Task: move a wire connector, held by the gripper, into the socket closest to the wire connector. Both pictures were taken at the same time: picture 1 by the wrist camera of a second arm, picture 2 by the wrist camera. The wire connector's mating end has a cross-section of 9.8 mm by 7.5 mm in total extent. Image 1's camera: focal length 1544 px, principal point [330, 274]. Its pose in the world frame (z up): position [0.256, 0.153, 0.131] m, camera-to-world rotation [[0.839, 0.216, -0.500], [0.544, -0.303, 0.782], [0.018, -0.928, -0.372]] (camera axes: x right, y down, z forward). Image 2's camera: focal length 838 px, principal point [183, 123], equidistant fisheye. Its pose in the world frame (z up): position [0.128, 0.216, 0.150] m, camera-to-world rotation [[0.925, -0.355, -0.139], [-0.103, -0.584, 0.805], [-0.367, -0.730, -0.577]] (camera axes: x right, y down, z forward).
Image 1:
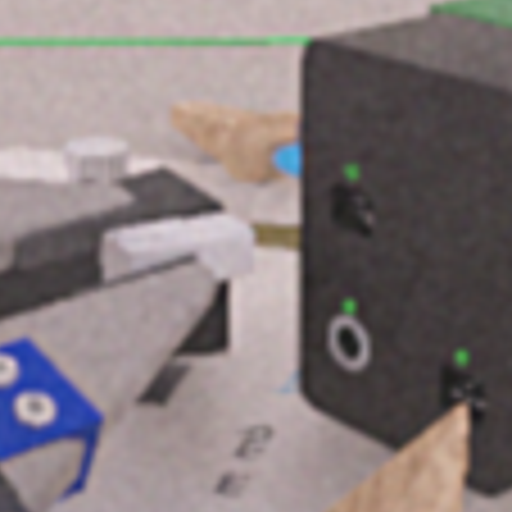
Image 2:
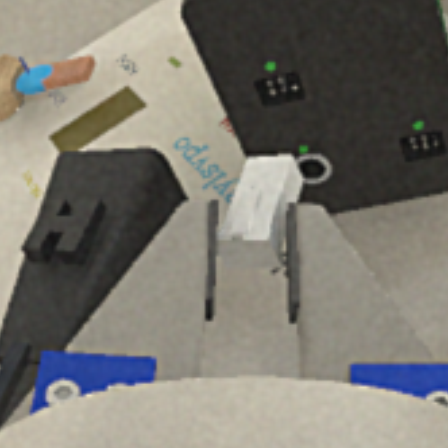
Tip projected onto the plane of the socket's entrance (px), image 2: [280, 89]
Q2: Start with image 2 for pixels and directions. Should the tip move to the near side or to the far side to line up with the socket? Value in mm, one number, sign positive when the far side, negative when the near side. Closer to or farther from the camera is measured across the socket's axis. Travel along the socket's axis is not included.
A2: 0.0
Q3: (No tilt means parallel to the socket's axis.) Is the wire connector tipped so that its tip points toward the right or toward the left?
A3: Its tip points toward the right.
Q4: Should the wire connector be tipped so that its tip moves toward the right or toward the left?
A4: Its tip should move toward the left.
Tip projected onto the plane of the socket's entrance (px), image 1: [351, 209]
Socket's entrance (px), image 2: [280, 89]
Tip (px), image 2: [275, 168]
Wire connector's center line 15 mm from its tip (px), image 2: [255, 227]
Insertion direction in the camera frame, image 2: [0.12, -0.65, 0.75]
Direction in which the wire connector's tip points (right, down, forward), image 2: [0.31, -0.68, 0.66]
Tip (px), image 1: [240, 243]
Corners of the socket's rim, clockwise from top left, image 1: [332, 180], [373, 195], [372, 239], [331, 223]
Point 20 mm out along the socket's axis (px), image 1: [262, 236]
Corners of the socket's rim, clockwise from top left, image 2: [252, 81], [297, 70], [307, 98], [263, 108]
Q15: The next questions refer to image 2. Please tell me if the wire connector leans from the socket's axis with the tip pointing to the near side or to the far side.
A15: Near side
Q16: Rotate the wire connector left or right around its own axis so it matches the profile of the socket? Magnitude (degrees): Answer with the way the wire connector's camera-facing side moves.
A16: 1 deg right
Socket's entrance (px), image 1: [351, 209]
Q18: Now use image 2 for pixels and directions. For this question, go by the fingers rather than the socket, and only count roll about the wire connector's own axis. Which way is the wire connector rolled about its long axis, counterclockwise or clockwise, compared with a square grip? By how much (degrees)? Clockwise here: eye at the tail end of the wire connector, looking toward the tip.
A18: 23 deg counterclockwise
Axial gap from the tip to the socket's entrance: 24.7 mm
